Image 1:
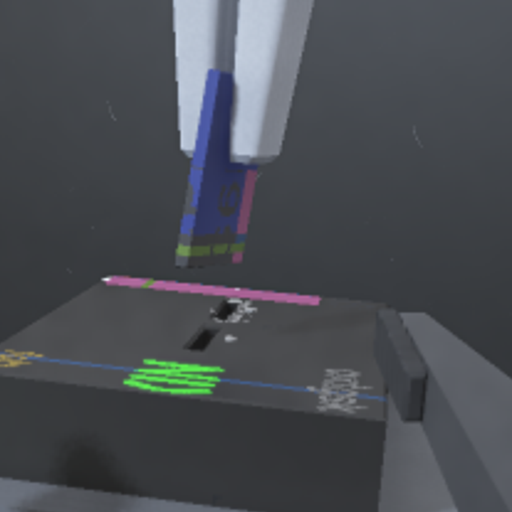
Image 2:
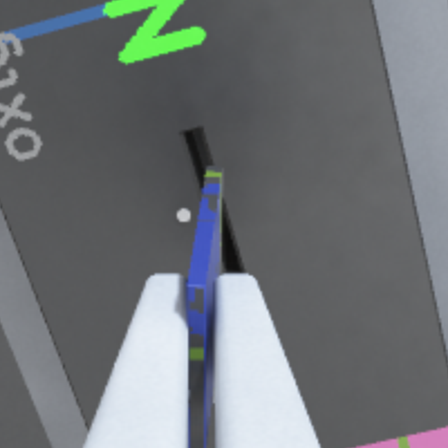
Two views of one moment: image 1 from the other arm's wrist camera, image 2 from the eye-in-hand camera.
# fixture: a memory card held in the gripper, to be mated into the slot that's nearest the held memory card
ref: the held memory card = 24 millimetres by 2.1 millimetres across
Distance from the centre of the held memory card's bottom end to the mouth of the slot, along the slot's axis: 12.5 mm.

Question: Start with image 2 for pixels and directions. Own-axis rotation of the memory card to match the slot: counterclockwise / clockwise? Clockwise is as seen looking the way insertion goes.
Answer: Counterclockwise
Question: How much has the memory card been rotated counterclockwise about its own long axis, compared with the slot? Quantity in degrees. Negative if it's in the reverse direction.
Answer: -16
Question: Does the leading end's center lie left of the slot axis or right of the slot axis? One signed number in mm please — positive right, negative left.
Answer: 0.0
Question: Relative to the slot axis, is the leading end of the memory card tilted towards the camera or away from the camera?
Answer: Towards
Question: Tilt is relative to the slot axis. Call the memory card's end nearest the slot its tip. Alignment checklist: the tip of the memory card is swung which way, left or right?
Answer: right
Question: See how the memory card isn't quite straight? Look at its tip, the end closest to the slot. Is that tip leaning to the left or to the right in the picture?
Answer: Right
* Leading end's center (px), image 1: [209, 264]
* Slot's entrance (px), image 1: [203, 336]
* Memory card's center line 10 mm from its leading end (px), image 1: [219, 206]
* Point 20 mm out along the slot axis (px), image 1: [213, 220]
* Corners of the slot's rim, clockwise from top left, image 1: [205, 324], [219, 326], [200, 350], [185, 348]
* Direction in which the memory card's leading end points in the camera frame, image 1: [-0.16, 0.98, 0.12]
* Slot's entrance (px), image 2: [213, 207]
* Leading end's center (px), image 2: [214, 243]
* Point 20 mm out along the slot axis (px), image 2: [215, 268]
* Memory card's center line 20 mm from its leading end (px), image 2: [204, 319]
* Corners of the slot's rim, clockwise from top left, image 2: [183, 134], [199, 130], [242, 275], [227, 279]
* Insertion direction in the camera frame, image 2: [0.00, -0.49, 0.87]
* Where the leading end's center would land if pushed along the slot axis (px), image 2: [213, 207]
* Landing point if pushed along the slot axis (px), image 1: [203, 337]
